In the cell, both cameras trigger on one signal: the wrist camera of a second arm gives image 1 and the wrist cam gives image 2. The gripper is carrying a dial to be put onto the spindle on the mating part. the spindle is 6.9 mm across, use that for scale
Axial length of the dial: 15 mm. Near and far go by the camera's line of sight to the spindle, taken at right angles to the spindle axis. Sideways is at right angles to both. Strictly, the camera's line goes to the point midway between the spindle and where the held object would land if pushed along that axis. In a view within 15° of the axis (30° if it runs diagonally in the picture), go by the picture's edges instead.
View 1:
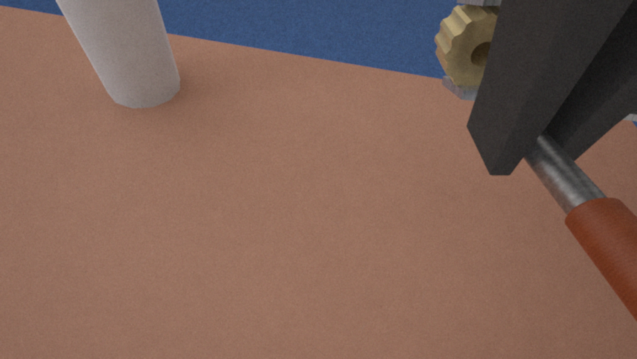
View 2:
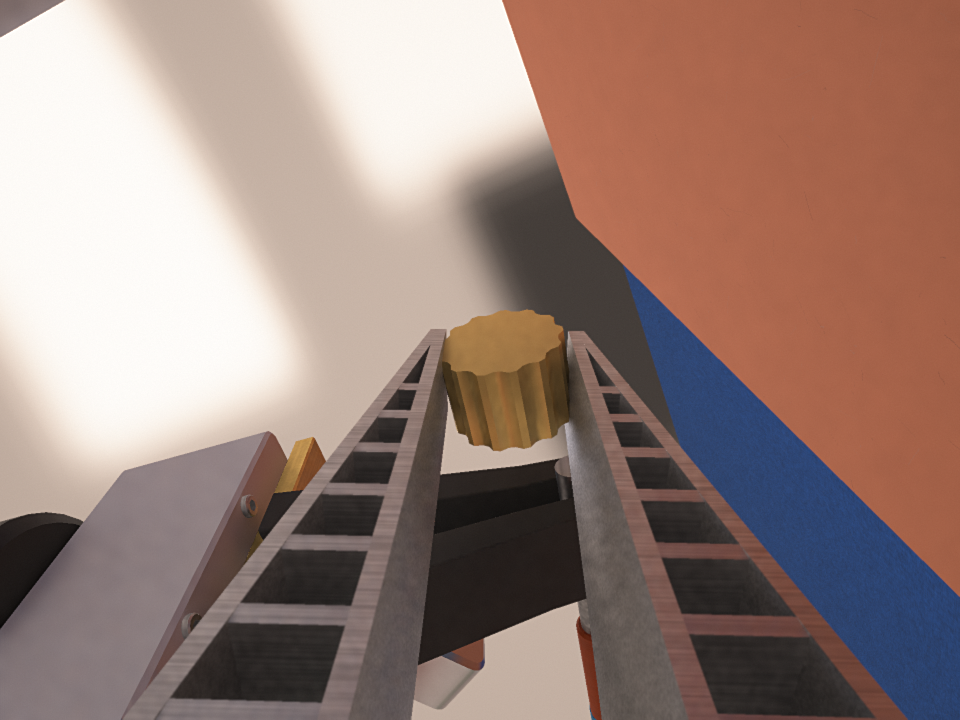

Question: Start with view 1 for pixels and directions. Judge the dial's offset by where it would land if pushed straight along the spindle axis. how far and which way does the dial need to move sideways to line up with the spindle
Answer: 5 mm left

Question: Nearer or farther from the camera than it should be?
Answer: nearer

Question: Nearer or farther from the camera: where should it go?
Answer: farther

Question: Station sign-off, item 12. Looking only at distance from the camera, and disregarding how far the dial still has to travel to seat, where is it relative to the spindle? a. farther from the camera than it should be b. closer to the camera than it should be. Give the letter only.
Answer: b

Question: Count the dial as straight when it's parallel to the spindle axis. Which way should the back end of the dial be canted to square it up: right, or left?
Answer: It should be canted left.

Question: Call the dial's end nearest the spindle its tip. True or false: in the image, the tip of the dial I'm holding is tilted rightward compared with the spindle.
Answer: False

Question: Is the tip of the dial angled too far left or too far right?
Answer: Too far left
